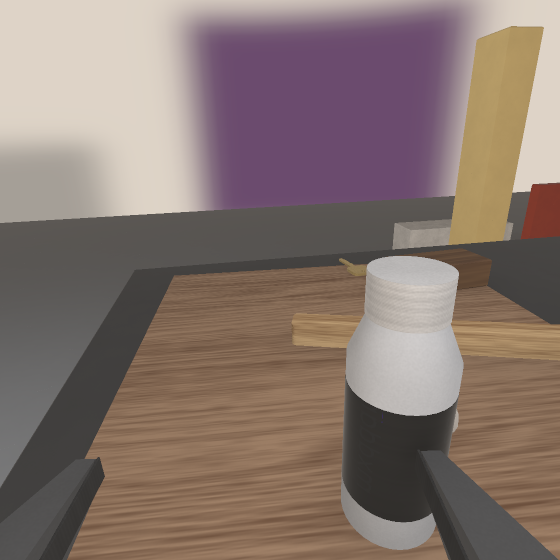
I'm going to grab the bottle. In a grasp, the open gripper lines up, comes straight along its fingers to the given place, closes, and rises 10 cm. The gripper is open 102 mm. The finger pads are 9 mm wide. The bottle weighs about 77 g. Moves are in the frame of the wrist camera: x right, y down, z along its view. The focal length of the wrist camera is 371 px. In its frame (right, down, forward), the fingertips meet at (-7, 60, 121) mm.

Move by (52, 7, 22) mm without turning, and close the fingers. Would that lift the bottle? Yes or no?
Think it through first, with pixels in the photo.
Open fingertips: (264, 456) and (530, 449)
Their height above the table: 31 mm
Way in: clear.
The fingers overlap it by 16 mm from their tips.
Width at the pads: 37 mm
Once gripped, the pads press on it about 15° from head-on.
Weight: about 77 g
Center of mass: (396, 412)
The pads can hold that.
Answer: Yes

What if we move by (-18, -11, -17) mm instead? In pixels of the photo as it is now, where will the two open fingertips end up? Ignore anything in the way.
(11, 459) and (375, 450)

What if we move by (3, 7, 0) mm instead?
(113, 488) and (426, 481)
